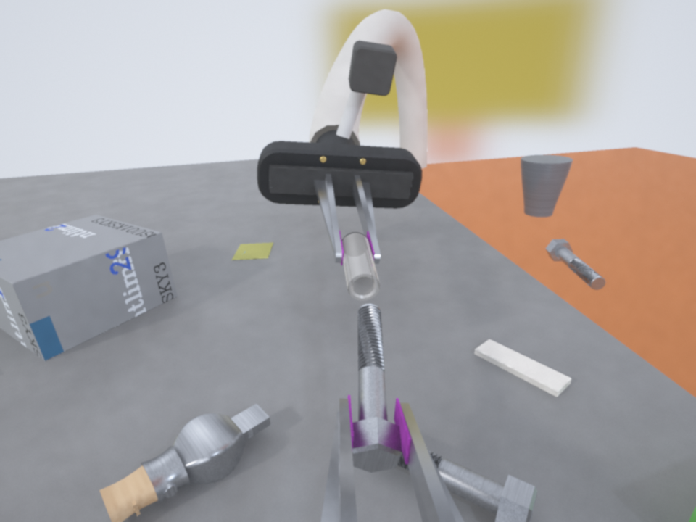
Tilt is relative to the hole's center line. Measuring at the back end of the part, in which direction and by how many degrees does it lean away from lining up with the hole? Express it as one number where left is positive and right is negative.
+7°

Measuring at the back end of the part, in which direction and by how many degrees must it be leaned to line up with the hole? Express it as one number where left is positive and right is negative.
-7°

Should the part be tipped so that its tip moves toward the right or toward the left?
Its tip should move toward the left.

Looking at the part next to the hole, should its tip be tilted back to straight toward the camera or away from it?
Its tip should be tilted back away from the camera.
